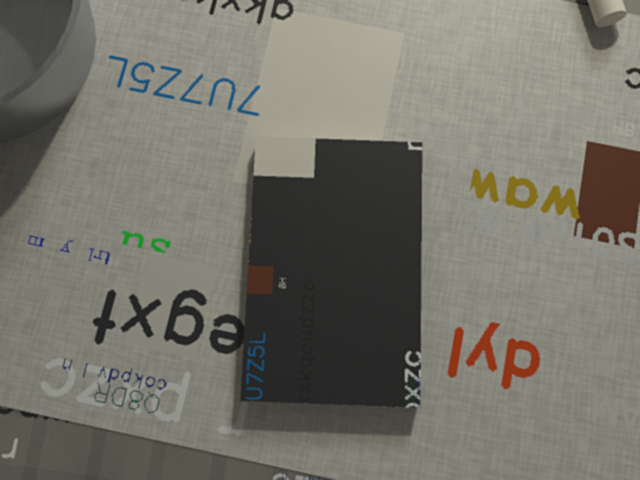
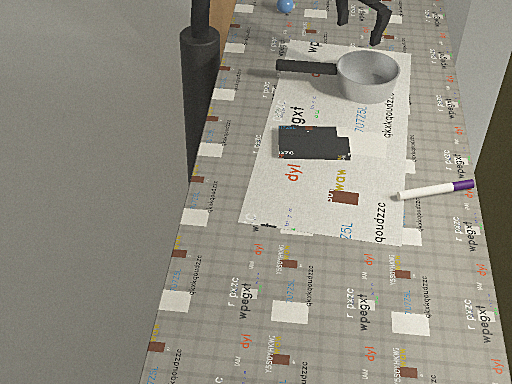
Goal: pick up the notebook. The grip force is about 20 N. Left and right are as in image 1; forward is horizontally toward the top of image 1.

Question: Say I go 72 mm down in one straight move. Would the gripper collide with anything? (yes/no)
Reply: no
